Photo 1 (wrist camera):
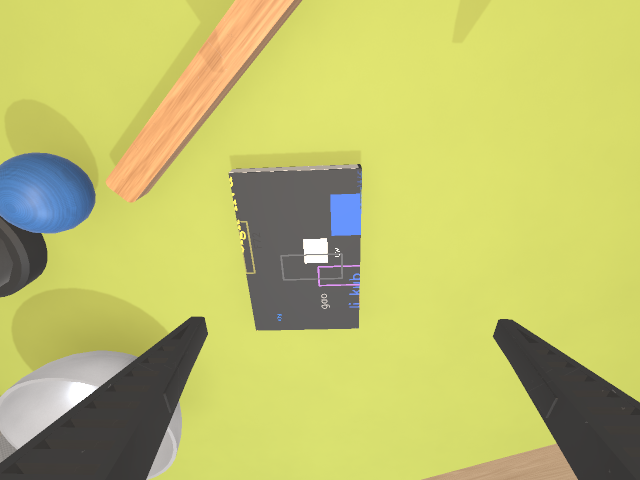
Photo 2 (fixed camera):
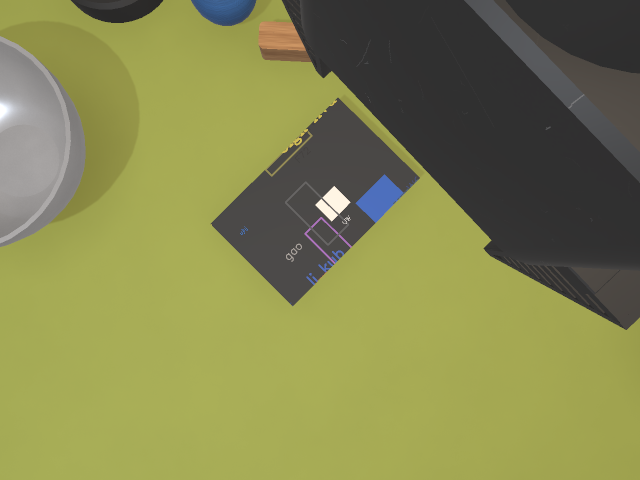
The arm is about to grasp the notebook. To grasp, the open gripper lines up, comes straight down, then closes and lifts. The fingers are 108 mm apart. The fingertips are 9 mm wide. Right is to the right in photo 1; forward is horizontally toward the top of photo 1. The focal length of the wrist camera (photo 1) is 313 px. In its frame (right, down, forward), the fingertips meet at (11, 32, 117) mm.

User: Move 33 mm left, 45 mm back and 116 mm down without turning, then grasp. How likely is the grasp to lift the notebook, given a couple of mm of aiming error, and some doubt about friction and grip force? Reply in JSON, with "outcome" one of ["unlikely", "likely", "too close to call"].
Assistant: {"outcome": "likely"}
